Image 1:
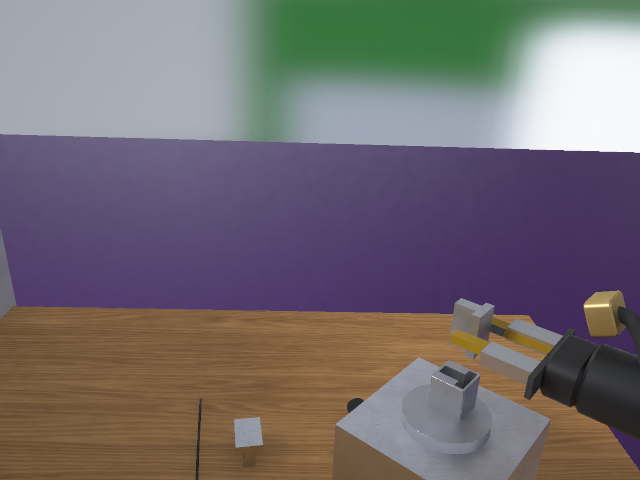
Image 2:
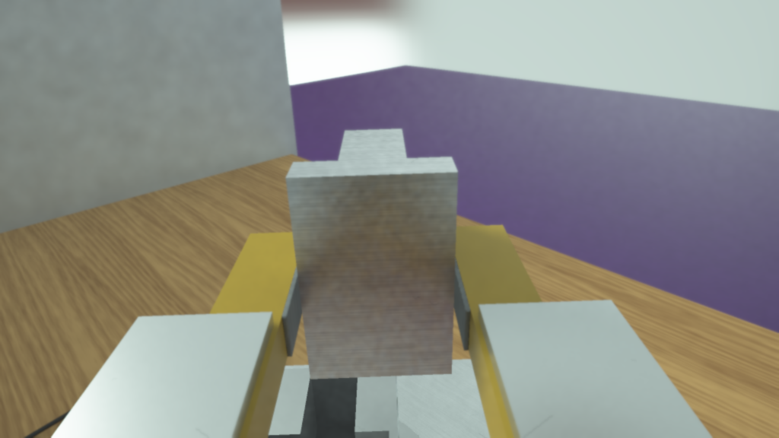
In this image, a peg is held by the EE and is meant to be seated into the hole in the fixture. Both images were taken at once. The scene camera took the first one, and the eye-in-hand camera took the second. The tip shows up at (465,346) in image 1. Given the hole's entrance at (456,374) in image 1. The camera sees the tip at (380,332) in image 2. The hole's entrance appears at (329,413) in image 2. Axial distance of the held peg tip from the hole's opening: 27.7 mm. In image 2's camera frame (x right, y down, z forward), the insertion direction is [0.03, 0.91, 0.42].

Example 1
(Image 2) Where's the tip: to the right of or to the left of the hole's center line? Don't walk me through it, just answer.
right
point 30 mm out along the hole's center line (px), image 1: (459,351)
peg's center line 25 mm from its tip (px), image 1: (469,326)
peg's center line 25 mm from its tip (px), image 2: (377,249)
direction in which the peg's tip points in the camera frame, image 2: [0.03, 0.91, 0.42]
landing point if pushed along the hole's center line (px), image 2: (384,409)
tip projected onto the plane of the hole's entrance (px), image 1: (462,368)
